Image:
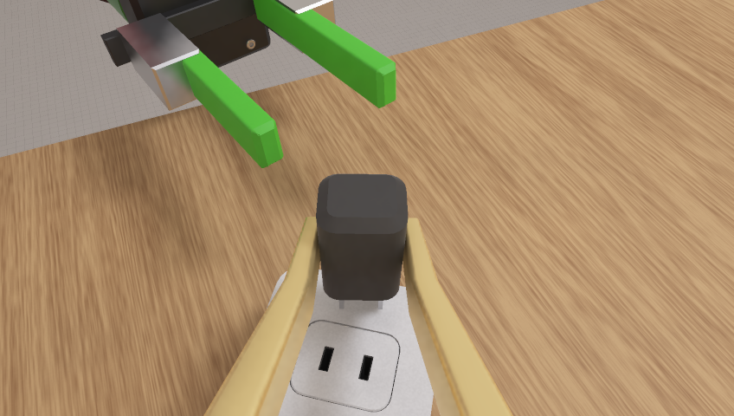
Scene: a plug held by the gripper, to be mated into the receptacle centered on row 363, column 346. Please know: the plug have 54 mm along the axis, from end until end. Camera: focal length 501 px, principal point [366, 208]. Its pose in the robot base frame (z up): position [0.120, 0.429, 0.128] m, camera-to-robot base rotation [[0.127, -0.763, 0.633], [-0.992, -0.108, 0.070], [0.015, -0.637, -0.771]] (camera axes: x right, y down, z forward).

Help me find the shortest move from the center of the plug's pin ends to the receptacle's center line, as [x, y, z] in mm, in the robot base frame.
[-21.3, 1.8, 0.0]
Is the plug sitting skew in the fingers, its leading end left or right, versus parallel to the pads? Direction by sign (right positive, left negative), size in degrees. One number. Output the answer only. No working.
0.0
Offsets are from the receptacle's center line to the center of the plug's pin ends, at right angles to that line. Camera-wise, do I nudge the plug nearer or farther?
nearer
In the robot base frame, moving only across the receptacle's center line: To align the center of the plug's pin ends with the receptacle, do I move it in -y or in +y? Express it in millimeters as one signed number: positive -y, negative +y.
-2
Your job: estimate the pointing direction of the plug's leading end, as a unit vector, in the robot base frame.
[0.00, 0.00, -1.00]
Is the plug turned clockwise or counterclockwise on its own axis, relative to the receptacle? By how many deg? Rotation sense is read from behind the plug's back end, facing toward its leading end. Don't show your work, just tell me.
Counterclockwise, 12.5°
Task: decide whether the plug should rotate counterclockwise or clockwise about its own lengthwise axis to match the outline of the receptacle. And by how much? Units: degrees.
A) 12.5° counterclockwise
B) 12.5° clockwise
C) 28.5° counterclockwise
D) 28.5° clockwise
B
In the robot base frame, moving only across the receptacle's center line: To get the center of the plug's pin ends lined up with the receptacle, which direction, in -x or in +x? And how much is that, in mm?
-x, 21 mm
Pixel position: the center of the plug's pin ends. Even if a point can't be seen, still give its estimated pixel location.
[361, 301]
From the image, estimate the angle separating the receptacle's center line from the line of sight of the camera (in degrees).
22.4°
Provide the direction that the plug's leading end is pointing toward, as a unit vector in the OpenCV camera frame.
[-0.02, 0.64, 0.77]
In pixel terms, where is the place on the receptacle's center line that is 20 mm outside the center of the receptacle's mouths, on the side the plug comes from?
[344, 334]
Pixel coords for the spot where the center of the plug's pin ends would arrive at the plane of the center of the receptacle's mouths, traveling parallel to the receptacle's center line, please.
[361, 303]
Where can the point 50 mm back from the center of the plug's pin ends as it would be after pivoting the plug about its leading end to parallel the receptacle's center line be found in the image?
[362, 205]
